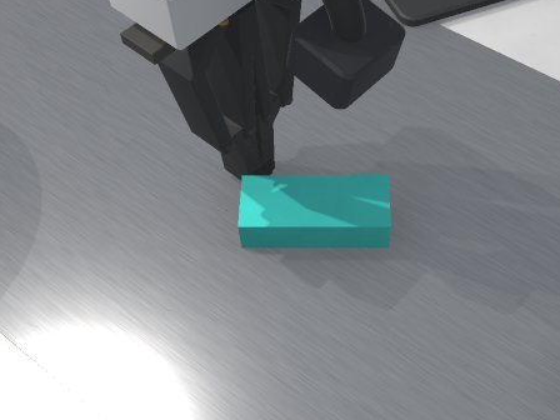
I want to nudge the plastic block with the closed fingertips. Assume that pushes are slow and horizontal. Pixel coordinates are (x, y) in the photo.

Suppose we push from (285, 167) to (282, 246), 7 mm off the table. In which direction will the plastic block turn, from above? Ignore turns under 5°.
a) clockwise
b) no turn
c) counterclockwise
c
